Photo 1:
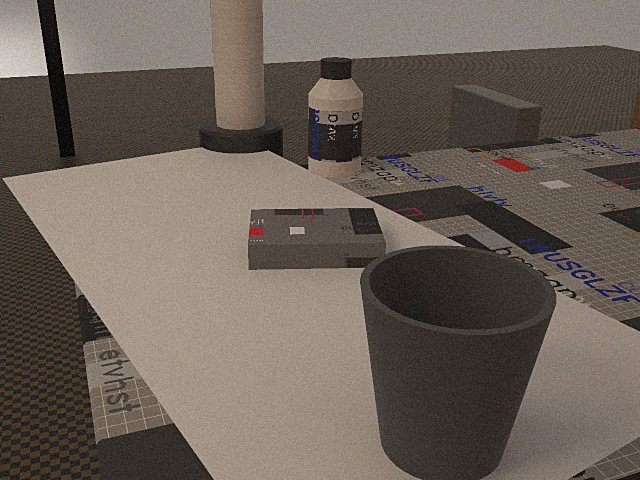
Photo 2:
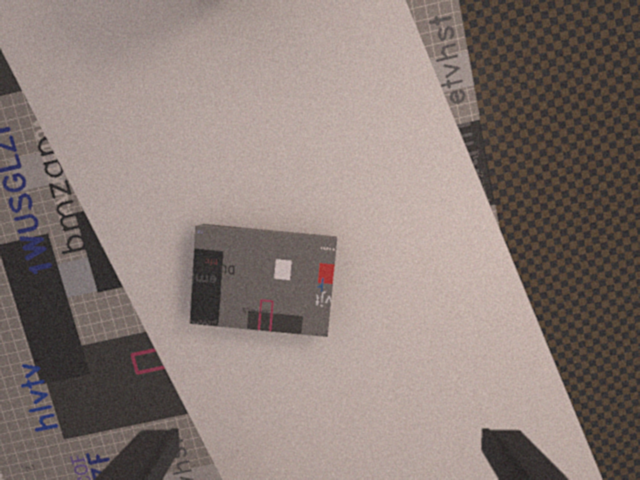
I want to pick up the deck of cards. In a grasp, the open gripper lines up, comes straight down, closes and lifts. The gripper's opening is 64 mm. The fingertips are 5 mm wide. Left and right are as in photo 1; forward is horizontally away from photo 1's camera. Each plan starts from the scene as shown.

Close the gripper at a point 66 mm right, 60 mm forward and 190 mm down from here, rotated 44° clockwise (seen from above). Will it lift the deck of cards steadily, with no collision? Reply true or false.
false

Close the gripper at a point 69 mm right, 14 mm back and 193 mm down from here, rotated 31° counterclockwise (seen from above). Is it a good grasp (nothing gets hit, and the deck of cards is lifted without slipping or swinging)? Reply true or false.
false
